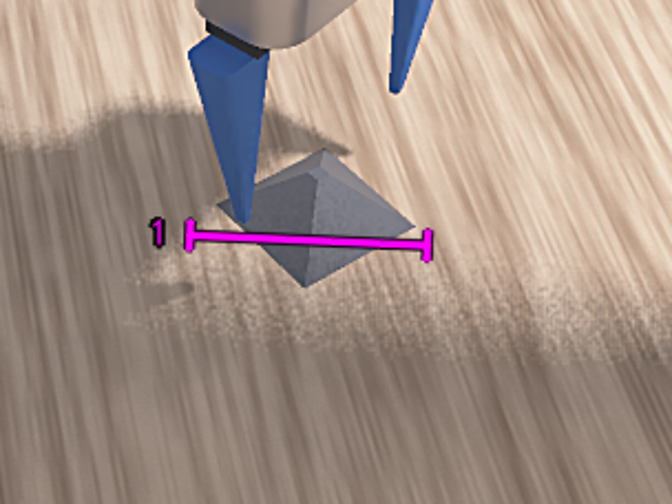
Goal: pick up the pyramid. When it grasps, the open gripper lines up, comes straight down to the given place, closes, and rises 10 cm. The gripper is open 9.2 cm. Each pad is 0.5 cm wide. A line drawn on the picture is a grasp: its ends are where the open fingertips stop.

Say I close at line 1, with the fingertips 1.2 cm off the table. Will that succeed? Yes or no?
No
